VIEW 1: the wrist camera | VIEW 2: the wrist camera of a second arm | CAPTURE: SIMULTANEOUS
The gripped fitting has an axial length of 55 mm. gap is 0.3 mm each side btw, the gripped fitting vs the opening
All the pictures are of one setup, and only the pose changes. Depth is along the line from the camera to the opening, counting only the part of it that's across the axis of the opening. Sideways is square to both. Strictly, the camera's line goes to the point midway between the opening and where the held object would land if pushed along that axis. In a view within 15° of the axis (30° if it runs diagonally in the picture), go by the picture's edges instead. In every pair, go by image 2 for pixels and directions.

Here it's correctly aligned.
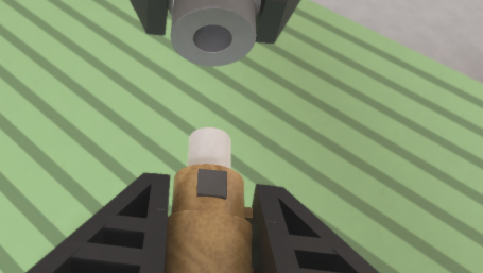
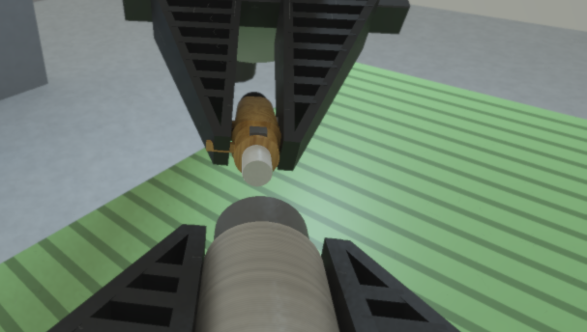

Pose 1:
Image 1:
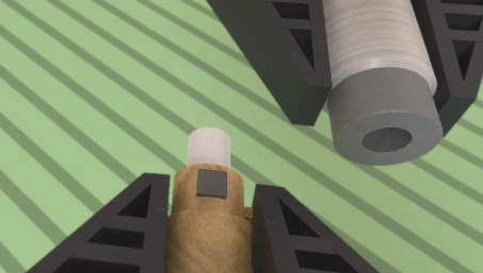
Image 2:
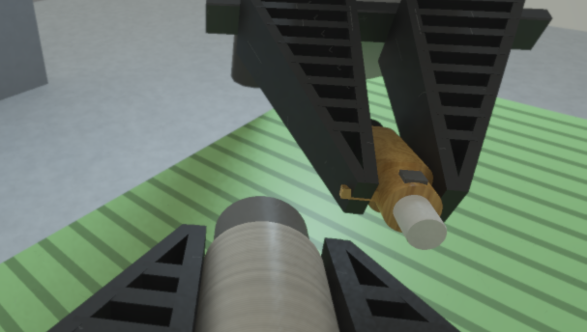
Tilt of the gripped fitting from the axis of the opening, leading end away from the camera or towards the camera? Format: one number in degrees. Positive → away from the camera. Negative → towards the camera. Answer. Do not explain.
0
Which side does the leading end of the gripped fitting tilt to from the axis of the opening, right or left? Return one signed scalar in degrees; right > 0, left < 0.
0
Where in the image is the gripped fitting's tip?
[426, 234]
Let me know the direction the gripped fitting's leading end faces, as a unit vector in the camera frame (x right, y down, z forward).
[-0.14, 0.42, -0.90]
